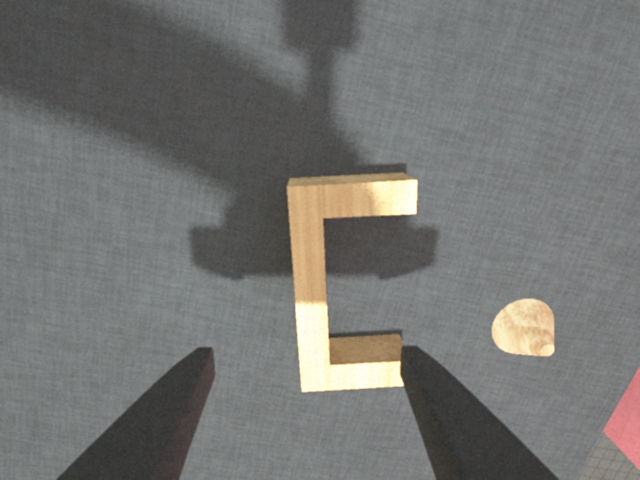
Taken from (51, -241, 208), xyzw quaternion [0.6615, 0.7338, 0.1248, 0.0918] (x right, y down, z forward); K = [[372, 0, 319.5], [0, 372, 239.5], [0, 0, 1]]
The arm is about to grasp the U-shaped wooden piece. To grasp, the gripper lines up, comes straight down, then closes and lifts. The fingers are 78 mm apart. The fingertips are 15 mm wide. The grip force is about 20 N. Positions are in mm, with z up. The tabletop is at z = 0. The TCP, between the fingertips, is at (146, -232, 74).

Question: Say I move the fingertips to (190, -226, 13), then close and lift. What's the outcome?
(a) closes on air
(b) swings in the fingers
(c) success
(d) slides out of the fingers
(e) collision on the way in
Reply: e

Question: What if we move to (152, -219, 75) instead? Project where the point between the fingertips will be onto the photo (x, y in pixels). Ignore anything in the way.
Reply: (336, 373)

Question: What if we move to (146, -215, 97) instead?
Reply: (354, 402)
